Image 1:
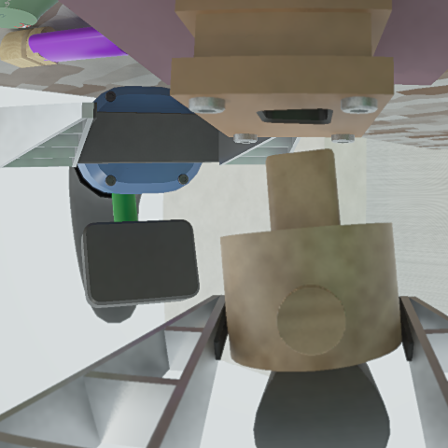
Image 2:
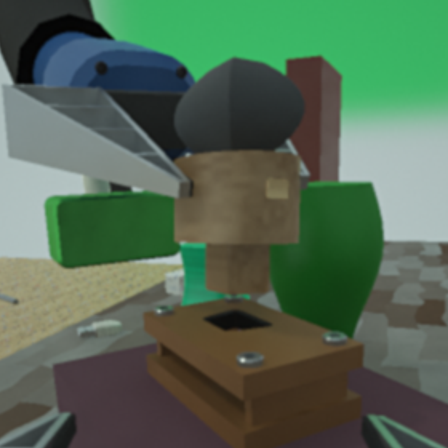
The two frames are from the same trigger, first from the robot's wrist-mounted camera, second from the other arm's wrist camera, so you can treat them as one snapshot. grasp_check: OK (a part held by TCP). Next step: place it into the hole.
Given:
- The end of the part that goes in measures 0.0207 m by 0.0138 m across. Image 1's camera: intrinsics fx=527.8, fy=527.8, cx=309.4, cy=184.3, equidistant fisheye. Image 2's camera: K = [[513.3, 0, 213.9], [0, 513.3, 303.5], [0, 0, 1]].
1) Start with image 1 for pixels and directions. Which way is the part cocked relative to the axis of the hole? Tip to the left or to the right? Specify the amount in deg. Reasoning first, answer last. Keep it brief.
Tip at (300, 159)
50 mm back along its center line: (320, 392)
If it were straight, that would be at (299, 387)
The difference has a component of 20.4 px to the right
At about 4.63 px/mm, that's 20.4 / 4.63 = 4.4 mm
Its rear end leans asin(4.4 / 50) = 5° that way, so its tip points to the left
=> Left, 5 deg
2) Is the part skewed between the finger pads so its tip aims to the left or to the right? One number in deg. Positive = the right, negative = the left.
-5
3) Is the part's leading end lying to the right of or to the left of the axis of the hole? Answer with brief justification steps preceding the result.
Tip at (300, 159), hole at (295, 117)
Gap along the axis ≈ 9.2 mm
Pushed straight in, it lands at (300, 116)
Its miss has a component of 5.0 px to the right
Scale that way ≈ 4.66 px/mm
Offset = 5.0 / 4.66 = 1.1 mm
=> Right
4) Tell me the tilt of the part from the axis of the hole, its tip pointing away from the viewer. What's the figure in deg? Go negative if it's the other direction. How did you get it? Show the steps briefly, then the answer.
Tip at (300, 159)
50 mm back along its center line: (320, 392)
If it were straight, that would be at (299, 387)
The difference has a component of 7.3 px toward the viewer
At about 1.61 px/mm, that's 7.3 / 1.61 = 4.5 mm
Its rear end leans asin(4.5 / 50) = 5° that way, so its tip points away from the viewer
=> 5
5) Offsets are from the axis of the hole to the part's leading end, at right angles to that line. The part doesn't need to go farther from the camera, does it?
Yes, it does.
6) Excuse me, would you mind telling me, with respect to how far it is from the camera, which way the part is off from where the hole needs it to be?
Too near the camera
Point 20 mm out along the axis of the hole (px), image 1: (294, 209)
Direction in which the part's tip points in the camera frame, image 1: [-0.08, -0.99, 0.11]
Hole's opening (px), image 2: (234, 320)
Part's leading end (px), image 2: (234, 290)
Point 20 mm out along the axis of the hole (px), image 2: (233, 258)
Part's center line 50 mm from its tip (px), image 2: (235, 125)
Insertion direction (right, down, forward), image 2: [0.04, 0.96, 0.26]
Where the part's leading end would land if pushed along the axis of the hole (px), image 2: (235, 318)
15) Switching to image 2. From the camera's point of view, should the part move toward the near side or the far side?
Toward the near side.
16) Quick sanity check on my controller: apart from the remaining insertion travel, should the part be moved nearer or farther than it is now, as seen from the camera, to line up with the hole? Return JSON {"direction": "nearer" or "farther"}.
{"direction": "nearer"}
